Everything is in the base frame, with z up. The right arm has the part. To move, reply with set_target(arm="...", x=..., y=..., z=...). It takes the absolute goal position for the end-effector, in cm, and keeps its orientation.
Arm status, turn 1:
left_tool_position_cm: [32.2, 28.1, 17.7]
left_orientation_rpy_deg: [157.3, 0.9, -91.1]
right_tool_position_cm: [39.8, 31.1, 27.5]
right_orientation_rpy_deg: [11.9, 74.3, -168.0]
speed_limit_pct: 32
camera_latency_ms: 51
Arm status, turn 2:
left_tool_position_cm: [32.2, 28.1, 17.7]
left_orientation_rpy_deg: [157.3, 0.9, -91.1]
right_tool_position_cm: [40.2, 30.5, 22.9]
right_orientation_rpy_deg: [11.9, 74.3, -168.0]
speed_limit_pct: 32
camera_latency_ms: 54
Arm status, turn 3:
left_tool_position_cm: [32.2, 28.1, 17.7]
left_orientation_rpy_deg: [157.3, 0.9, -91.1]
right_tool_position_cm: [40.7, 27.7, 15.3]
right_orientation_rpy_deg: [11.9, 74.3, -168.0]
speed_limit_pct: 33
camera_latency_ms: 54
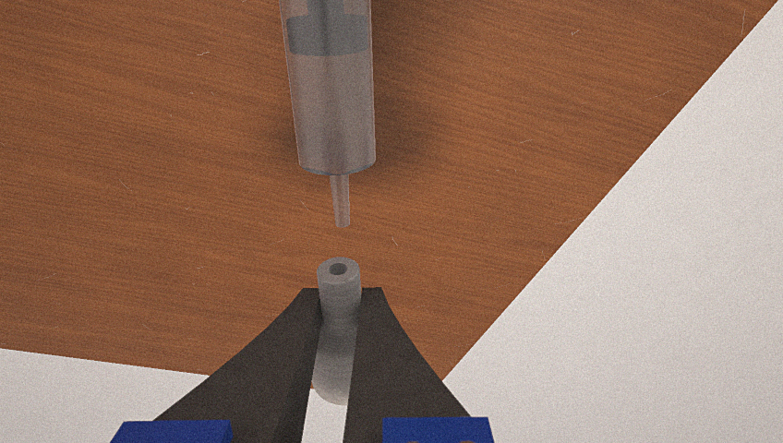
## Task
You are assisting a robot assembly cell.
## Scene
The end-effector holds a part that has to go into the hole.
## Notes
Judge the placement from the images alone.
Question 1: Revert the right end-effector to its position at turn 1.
set_target(arm="right", x=39.8, y=31.1, z=27.5)
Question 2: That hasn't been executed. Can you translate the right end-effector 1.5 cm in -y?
set_target(arm="right", x=40.7, y=26.2, z=15.3)
